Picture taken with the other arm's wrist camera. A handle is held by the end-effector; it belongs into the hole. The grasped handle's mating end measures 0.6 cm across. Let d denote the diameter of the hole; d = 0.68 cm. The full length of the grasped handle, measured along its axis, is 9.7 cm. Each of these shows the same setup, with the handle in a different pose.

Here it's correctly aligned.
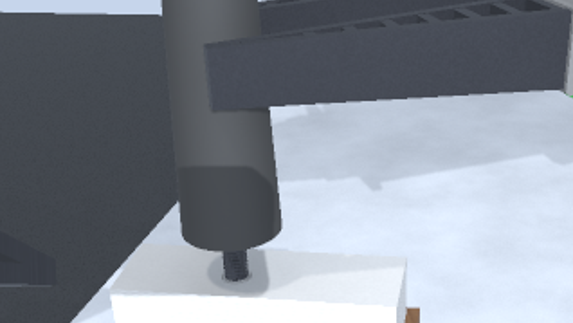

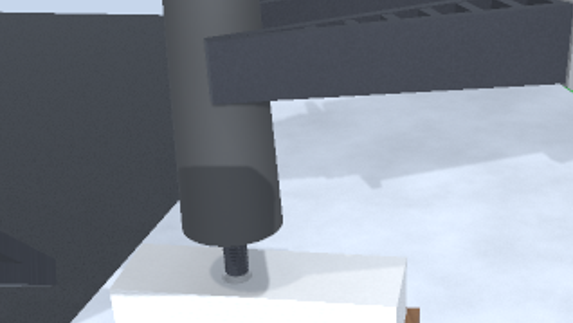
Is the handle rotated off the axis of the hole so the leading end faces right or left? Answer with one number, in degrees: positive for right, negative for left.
0
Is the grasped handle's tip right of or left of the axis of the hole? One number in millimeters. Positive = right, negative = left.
0
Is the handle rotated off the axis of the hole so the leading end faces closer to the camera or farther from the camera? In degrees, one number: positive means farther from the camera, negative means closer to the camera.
0

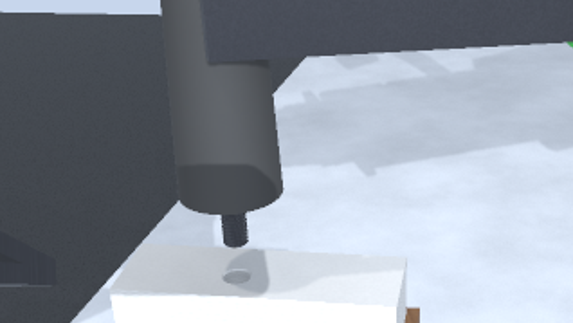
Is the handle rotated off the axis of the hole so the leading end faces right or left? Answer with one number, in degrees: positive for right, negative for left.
0
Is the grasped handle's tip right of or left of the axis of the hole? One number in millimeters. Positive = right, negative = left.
1
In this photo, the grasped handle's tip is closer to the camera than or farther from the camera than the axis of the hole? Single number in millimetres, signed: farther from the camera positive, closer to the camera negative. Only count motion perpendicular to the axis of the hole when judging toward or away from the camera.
-4
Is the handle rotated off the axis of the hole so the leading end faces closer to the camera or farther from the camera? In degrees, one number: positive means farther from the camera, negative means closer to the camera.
0

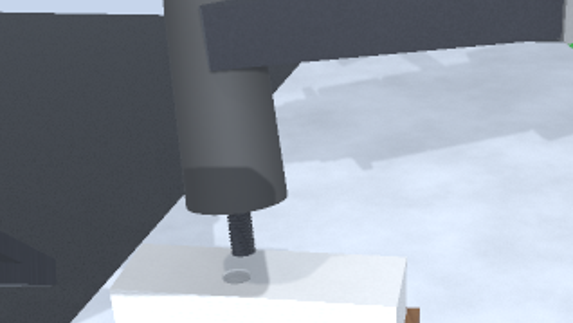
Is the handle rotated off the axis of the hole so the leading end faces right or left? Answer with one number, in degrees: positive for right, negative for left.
2
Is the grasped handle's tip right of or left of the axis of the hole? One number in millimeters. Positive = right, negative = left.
2
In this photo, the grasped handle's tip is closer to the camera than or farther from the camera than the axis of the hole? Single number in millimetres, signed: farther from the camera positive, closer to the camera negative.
-2
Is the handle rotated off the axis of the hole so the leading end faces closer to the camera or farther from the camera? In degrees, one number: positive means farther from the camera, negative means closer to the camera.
-10

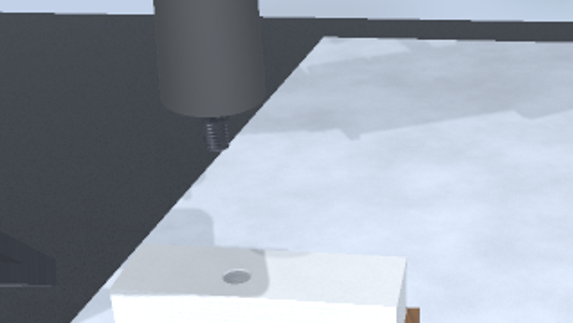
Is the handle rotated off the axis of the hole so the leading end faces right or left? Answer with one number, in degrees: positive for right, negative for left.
-1
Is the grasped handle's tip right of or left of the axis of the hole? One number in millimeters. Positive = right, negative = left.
-2
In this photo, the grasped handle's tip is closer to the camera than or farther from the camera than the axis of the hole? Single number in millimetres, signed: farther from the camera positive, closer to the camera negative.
10
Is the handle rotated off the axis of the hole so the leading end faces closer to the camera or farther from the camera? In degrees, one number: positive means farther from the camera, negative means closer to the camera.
6

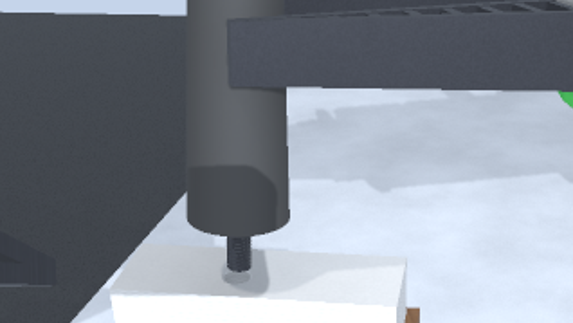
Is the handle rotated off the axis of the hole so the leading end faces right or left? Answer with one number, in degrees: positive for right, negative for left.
-4
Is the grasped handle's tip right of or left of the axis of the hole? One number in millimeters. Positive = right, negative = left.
1
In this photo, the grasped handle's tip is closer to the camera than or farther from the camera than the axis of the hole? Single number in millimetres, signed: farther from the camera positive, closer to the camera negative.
-3
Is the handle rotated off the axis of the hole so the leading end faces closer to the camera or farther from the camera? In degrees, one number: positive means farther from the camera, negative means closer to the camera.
-3

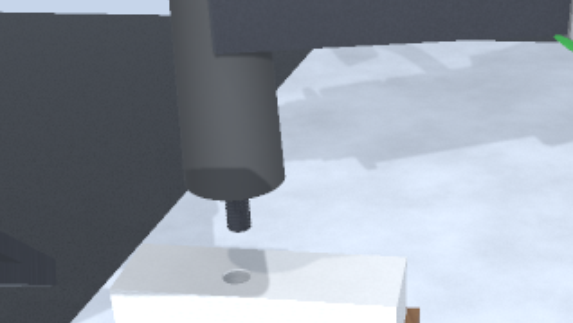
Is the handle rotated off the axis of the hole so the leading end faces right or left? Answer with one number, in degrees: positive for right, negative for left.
0
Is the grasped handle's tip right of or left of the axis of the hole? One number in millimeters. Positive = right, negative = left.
2
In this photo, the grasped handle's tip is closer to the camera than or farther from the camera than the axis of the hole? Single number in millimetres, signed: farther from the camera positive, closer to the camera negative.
6
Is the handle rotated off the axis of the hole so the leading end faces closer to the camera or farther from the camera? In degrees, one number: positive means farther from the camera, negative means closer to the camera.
1

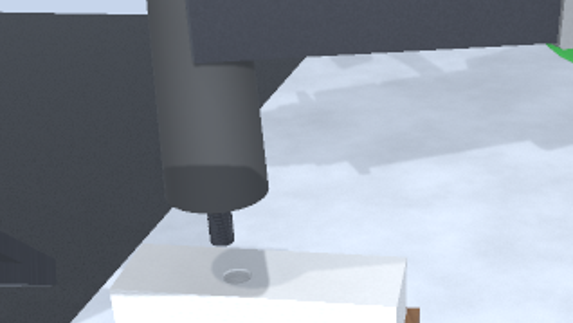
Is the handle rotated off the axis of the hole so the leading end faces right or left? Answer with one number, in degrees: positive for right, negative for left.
0
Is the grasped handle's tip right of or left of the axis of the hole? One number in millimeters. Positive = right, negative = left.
-3
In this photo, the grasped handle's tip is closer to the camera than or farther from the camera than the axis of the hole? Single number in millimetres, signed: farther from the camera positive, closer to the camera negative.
0
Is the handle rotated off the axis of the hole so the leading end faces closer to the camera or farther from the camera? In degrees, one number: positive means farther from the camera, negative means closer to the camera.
0
